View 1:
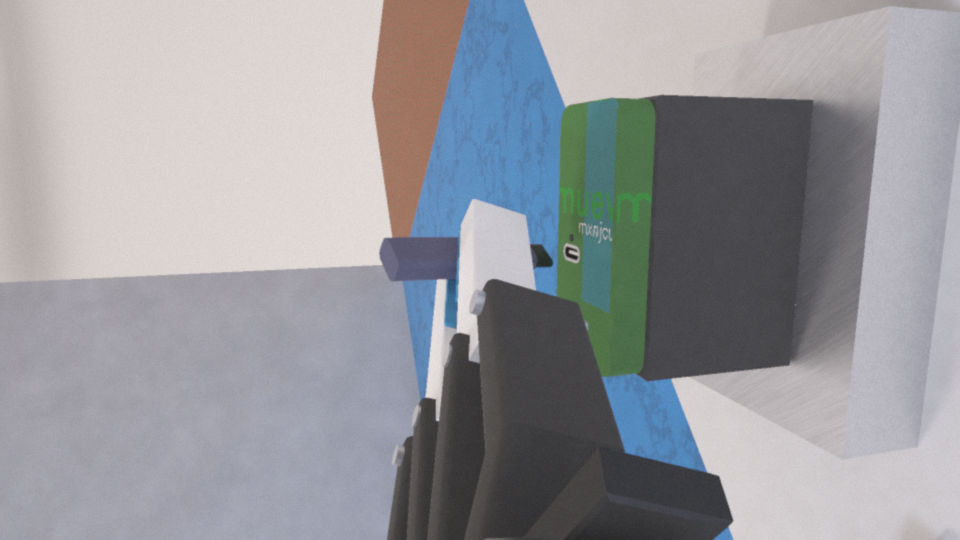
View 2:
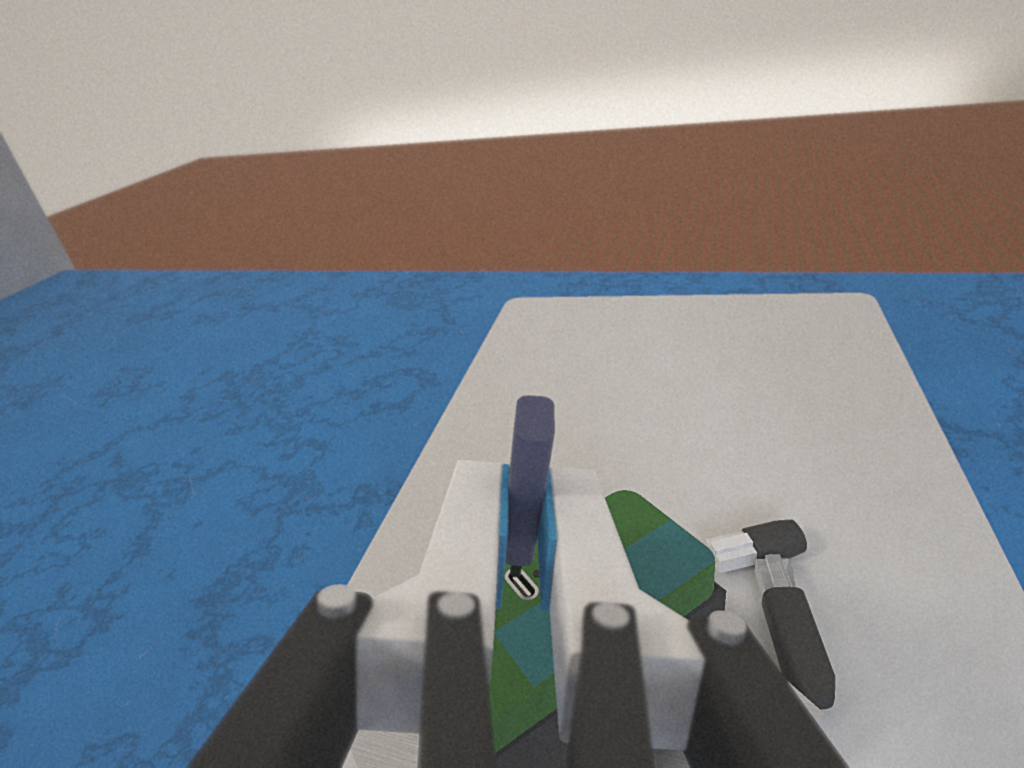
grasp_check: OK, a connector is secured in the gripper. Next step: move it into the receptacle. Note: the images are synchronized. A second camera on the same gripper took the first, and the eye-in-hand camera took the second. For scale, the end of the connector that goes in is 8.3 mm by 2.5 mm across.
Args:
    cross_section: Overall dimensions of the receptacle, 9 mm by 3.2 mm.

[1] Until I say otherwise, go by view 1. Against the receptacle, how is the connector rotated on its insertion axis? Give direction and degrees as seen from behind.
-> Clockwise 35°
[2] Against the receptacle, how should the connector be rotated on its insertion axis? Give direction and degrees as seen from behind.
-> Anticlockwise 35°
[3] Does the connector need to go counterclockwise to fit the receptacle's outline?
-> Yes
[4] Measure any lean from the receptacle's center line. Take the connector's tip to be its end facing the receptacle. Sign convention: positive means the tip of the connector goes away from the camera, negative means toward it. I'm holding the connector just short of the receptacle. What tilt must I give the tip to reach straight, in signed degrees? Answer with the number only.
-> -16
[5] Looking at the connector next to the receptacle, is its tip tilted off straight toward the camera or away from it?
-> Its tip is tilted off away from the camera.
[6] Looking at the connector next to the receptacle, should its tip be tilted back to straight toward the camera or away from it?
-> Its tip should be tilted back toward the camera.
